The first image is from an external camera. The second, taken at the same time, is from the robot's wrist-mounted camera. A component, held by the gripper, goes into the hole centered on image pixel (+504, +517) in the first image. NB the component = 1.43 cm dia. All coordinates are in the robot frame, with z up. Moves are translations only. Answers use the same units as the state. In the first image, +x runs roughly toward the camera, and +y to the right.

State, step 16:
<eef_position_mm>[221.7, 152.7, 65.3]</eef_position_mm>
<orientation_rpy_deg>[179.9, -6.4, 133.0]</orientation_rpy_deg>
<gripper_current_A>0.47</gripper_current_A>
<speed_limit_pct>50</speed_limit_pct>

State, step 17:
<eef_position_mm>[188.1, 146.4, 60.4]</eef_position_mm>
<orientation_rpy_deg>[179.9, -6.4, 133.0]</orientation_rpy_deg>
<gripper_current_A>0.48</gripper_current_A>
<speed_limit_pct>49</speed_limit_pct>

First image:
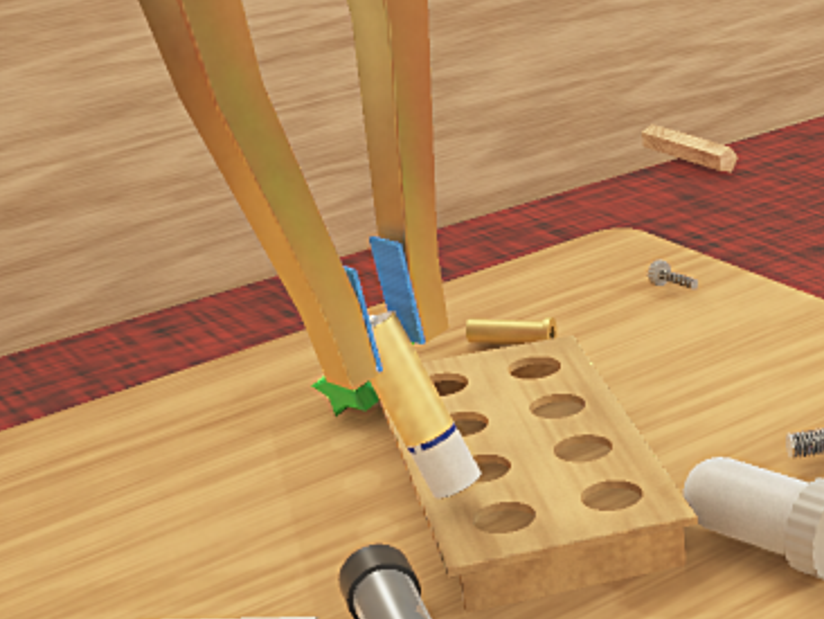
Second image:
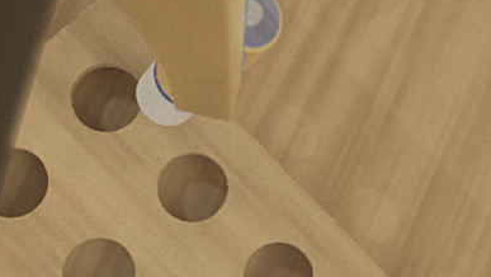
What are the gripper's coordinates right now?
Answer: [188.1, 146.4, 60.4]
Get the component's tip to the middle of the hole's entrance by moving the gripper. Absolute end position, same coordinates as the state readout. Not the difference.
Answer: [197.8, 157.7, 54.1]
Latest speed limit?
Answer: 49%
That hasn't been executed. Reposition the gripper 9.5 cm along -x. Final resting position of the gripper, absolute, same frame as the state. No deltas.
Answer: [93.1, 146.4, 60.4]
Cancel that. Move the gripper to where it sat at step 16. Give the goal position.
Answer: [221.7, 152.7, 65.3]
